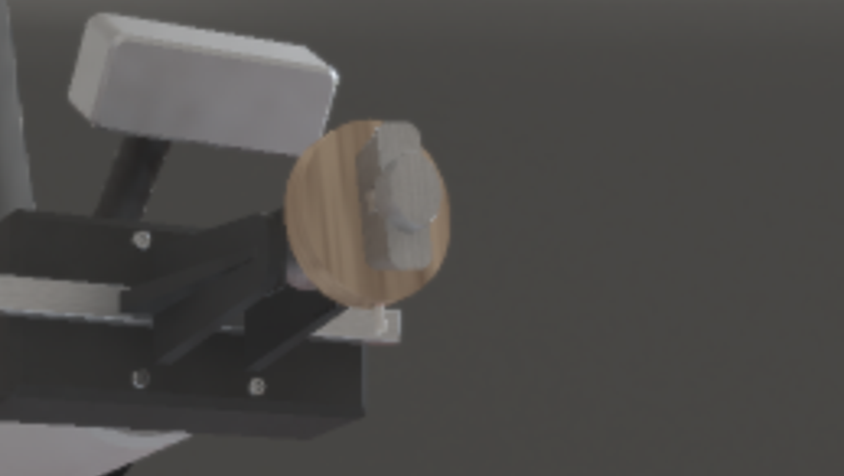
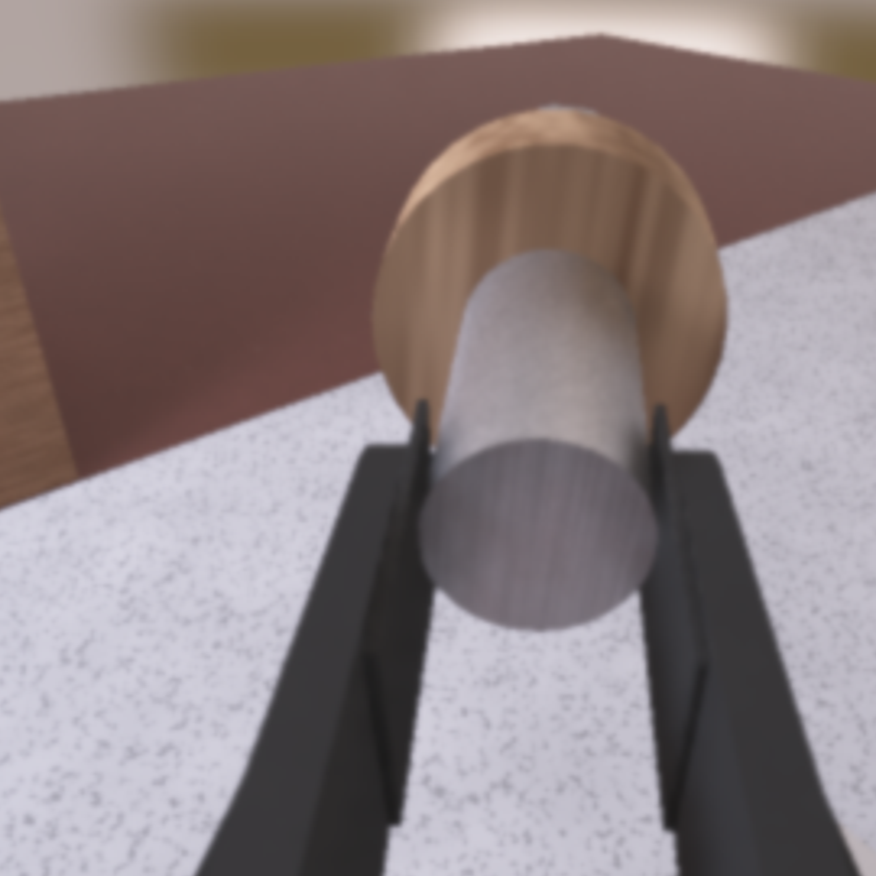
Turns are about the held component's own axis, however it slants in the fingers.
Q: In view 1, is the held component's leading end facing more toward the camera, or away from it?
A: Toward
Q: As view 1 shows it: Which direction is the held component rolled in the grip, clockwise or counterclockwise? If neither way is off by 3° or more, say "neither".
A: Counterclockwise
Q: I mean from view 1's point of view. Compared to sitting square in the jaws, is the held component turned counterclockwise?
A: Yes
